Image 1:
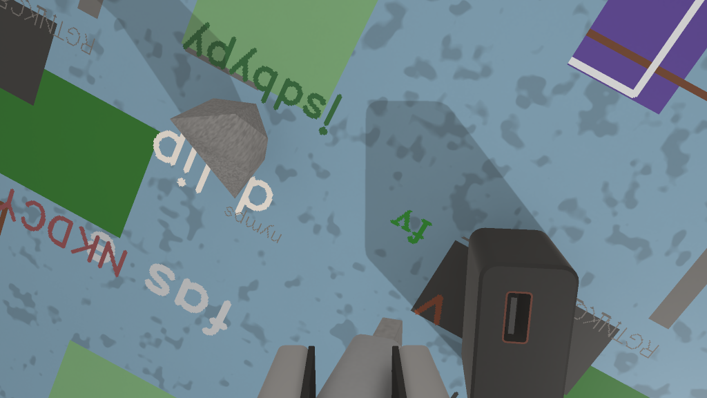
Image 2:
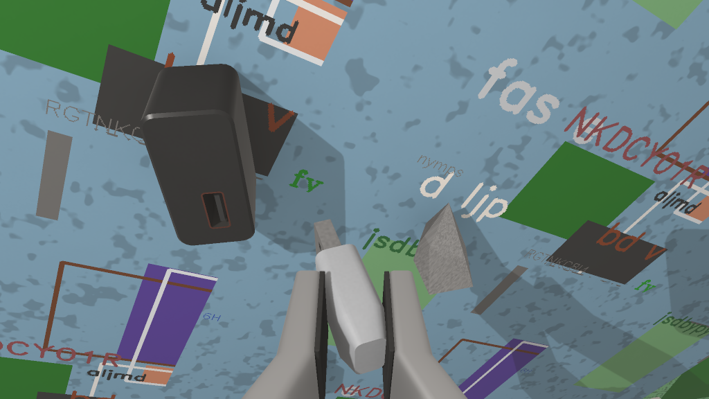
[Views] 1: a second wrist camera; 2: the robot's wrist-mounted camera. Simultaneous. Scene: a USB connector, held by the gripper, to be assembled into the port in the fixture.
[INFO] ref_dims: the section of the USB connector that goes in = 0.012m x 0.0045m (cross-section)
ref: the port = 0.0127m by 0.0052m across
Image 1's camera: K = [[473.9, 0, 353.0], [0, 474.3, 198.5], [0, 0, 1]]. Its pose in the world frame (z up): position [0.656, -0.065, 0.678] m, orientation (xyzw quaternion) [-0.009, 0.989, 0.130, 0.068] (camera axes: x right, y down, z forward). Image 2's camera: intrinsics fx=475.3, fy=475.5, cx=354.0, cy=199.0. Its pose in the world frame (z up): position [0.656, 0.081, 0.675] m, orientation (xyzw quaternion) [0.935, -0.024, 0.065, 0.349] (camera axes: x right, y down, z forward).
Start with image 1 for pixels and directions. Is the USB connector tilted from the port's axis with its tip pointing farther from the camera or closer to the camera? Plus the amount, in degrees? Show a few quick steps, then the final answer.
Tip at [392, 343]
10 mm back along its center line: [379, 369]
If it were straight, that would be at [388, 371]
The difference has a component of 1.6 px closer to the camera
At about 4.52 px/mm, that's 1.6 / 4.52 = 0.4 mm
Its rear end leans asin(0.4 / 10) = 2° that way, so its tip points farther from the camera
Answer: farther, 2°
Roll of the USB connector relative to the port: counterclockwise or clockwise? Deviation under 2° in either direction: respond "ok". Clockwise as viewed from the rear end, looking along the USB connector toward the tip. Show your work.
Across its tip, its midline runs from [381, 341] to [402, 345]
Matched to the port, that would run from [381, 341] to [402, 345]
So it's rolled about 0°
Answer: ok
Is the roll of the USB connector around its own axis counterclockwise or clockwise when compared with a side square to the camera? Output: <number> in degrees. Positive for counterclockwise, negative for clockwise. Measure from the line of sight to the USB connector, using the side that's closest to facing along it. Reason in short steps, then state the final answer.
Across its tip, its midline runs from [381, 341] to [402, 345]
Square to the camera, that would run from [382, 338] to [401, 348]
So it's rolled about 20° counterclockwise
Answer: 20
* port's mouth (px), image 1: [517, 317]
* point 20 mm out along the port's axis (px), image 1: [536, 368]
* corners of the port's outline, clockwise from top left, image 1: [507, 292], [531, 294], [526, 342], [503, 340]
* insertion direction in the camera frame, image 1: [0.14, -0.26, 0.96]
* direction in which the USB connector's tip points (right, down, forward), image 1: [0.32, -0.24, 0.92]
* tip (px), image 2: [322, 236]
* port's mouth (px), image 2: [216, 210]
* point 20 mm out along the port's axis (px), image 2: [210, 264]
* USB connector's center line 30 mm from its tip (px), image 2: [359, 329]
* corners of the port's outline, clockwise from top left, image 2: [202, 194], [221, 192], [229, 226], [211, 227]
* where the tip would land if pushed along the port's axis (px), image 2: [318, 200]
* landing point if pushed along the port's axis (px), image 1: [395, 310]
